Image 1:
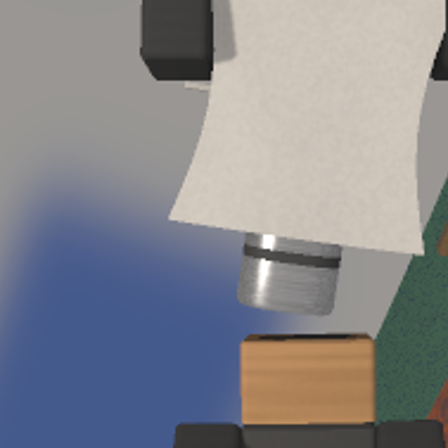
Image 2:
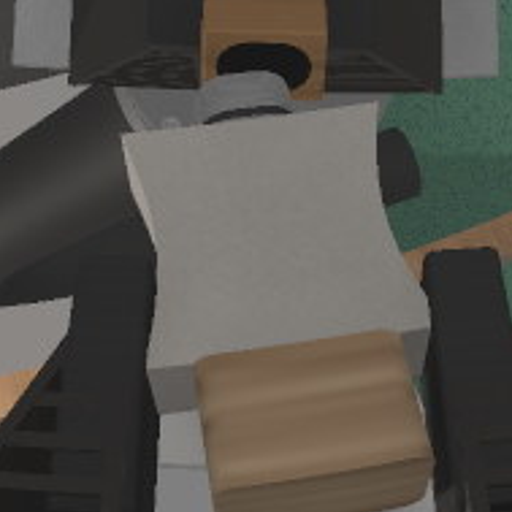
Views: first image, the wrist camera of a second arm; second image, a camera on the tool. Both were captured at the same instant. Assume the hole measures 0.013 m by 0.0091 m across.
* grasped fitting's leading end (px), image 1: (284, 307)
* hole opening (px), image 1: (307, 337)
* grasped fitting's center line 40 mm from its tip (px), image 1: (327, 6)
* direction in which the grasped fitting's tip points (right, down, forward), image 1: [-0.14, 0.97, -0.17]
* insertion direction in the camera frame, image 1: [0.01, 0.96, -0.27]
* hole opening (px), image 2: (263, 68)
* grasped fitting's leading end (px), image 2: (241, 93)
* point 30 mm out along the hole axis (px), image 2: (264, 238)
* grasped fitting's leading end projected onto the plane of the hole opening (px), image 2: (241, 73)
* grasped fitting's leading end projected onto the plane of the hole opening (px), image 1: (284, 337)

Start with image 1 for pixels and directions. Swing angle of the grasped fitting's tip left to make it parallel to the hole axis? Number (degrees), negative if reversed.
-9

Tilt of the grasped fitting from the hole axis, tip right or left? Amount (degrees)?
left, 9°

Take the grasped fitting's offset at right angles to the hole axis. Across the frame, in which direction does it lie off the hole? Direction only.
left

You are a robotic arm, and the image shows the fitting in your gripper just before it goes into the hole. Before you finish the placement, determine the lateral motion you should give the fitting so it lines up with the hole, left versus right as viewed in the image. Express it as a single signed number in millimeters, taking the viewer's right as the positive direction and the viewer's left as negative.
+3.0 mm

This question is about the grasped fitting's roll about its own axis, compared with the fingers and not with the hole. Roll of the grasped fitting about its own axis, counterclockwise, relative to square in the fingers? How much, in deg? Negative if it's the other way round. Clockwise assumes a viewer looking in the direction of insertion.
0

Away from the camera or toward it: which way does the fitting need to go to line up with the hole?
away

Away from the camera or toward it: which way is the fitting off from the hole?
toward

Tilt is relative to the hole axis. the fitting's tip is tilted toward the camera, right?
no

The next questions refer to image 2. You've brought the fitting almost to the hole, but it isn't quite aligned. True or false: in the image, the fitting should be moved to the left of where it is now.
False

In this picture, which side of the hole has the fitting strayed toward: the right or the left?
It has strayed toward the left.
